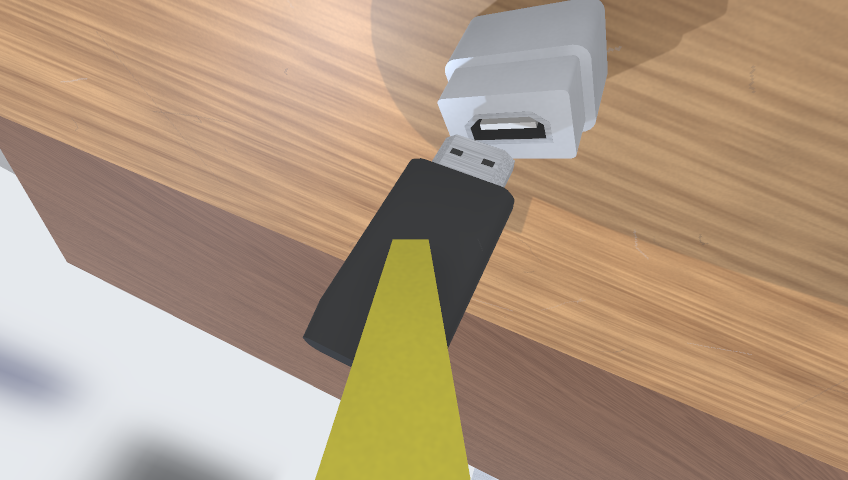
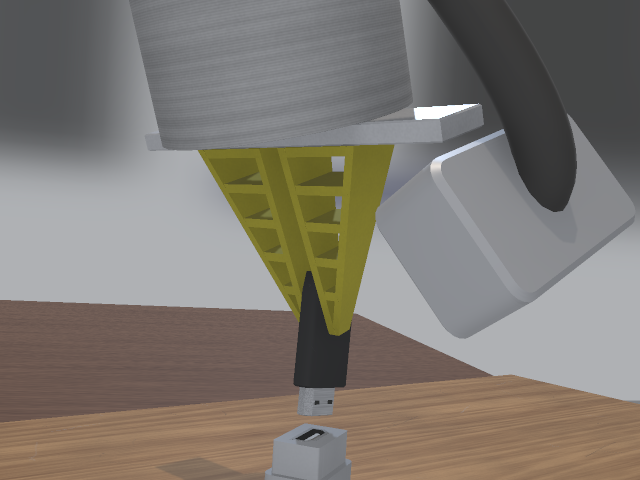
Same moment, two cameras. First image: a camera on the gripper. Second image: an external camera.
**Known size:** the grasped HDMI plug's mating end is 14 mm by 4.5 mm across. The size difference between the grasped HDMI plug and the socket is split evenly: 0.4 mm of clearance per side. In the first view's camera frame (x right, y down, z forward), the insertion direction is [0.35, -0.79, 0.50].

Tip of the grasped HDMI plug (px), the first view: [480, 149]
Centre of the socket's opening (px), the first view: [506, 128]
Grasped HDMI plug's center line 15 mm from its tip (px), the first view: [447, 208]
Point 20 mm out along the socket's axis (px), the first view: [475, 207]
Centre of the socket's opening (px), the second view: [311, 435]
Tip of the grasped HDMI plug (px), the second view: [317, 414]
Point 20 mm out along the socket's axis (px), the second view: [315, 372]
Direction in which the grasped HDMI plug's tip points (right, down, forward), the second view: [-0.10, 0.99, -0.08]
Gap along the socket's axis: 5.8 mm
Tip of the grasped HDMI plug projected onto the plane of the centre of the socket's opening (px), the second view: [316, 432]
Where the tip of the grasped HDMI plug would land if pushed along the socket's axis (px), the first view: [488, 129]
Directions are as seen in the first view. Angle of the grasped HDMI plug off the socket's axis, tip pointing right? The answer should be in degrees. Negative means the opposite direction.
+5
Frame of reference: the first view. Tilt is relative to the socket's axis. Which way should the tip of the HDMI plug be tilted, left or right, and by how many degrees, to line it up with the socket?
Left, 5 degrees
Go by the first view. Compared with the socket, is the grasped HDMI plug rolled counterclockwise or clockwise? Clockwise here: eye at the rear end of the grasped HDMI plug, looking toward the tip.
Clockwise
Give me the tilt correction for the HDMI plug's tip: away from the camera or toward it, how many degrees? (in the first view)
Away from the camera, 3°
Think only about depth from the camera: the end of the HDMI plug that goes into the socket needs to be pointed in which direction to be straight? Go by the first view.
Away from the camera
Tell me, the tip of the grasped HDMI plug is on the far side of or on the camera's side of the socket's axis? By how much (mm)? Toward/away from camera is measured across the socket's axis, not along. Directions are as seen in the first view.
1.8 mm to the far side
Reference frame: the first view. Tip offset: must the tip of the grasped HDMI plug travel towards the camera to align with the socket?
Yes
